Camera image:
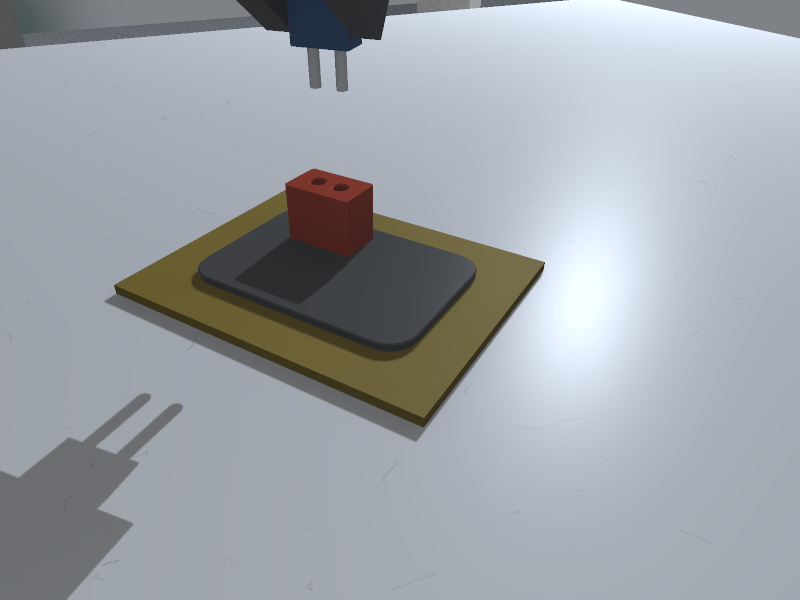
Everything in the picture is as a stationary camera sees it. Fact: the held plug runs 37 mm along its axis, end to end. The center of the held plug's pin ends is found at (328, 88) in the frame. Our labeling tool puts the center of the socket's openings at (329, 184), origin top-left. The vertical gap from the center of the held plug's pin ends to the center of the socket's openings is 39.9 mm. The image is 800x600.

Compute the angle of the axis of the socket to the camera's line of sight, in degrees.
66.1
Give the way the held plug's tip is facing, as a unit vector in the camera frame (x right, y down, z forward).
[-0.01, 0.82, 0.57]
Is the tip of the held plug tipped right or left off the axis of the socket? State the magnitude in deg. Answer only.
1.0° right
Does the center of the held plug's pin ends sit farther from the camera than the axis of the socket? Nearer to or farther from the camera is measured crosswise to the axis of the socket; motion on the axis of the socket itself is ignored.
Yes
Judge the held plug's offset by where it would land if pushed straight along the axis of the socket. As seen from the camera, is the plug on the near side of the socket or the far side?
far
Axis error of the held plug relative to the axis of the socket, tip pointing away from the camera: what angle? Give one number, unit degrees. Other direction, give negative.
0.2
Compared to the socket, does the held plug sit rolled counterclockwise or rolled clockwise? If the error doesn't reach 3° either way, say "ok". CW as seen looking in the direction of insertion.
Counterclockwise
